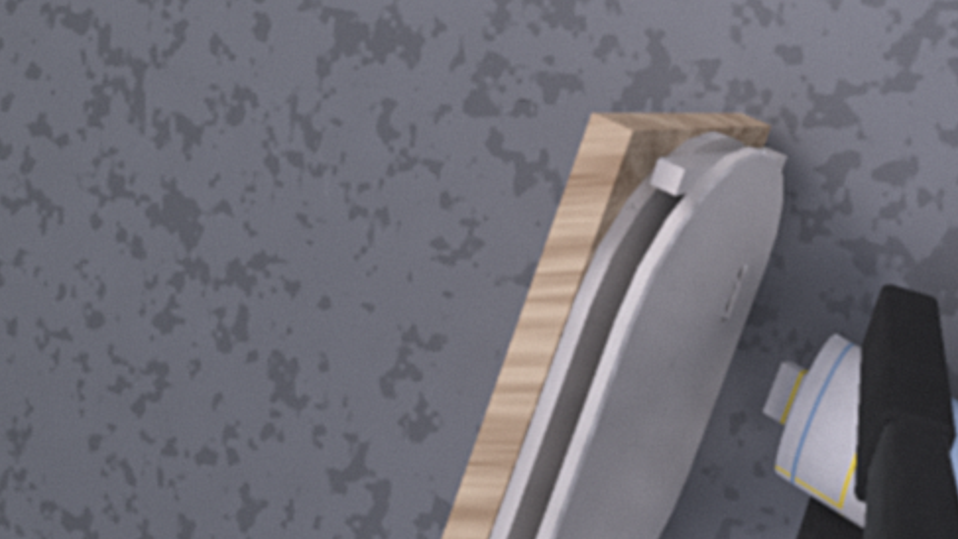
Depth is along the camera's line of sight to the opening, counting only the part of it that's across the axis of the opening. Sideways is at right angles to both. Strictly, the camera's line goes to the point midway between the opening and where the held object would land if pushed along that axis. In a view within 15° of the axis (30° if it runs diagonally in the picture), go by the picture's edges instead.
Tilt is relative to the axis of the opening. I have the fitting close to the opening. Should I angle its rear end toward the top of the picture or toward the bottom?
Top
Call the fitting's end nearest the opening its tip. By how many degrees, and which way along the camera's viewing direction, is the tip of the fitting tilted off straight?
8° away from the camera
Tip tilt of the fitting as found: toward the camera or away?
As found, the tip is tilted 8° away from the camera.
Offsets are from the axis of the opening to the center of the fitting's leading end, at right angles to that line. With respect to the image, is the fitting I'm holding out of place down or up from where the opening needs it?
down
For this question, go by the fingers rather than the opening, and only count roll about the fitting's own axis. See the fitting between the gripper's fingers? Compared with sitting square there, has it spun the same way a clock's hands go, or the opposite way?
It has spun the same way as a clock's hands, by 8°.
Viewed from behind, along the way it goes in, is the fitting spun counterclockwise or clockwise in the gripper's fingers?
clockwise
